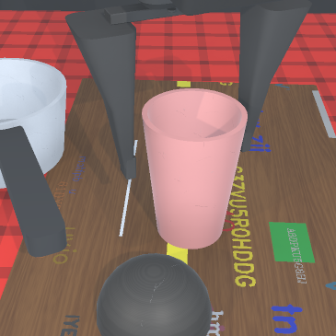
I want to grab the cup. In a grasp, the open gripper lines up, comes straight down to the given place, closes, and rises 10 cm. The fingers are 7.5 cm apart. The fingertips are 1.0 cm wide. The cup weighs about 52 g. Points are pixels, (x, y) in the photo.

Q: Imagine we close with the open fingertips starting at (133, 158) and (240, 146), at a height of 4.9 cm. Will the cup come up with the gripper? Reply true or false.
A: true
